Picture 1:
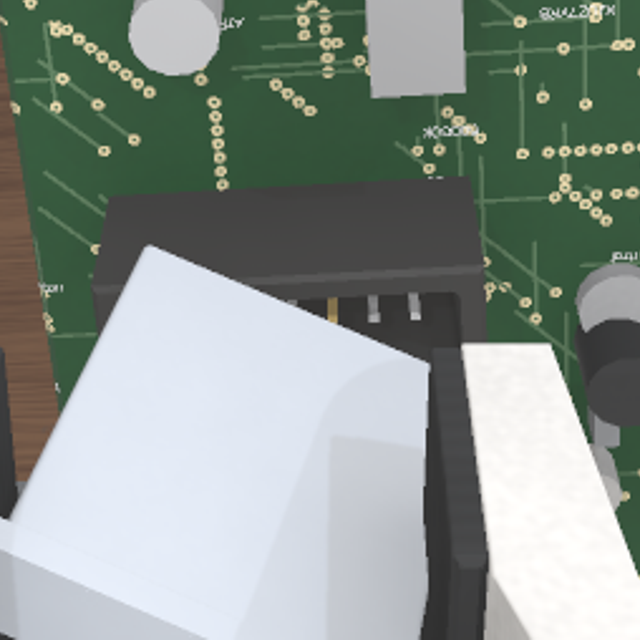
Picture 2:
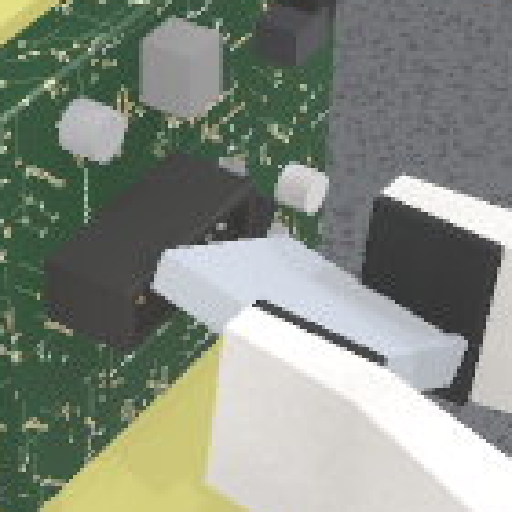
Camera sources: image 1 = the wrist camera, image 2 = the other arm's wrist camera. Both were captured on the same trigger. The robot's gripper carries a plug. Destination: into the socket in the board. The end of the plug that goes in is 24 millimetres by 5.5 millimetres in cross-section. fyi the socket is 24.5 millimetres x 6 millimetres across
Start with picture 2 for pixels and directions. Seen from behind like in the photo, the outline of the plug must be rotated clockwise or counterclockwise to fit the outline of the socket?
counterclockwise
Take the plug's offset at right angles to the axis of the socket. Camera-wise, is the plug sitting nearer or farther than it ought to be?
nearer
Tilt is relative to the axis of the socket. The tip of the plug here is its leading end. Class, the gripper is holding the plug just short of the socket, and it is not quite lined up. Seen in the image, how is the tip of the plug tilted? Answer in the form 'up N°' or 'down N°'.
up 9°
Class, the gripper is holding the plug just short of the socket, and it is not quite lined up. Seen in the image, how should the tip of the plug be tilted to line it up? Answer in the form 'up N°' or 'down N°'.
down 9°
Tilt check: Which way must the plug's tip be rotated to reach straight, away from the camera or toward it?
The tip must be rotated 8° toward the camera.
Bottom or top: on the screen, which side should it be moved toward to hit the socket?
bottom
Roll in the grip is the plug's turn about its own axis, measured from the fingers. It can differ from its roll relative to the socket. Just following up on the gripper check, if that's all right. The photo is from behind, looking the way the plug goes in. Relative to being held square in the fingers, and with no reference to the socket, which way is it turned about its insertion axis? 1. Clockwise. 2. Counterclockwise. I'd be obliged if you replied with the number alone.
1
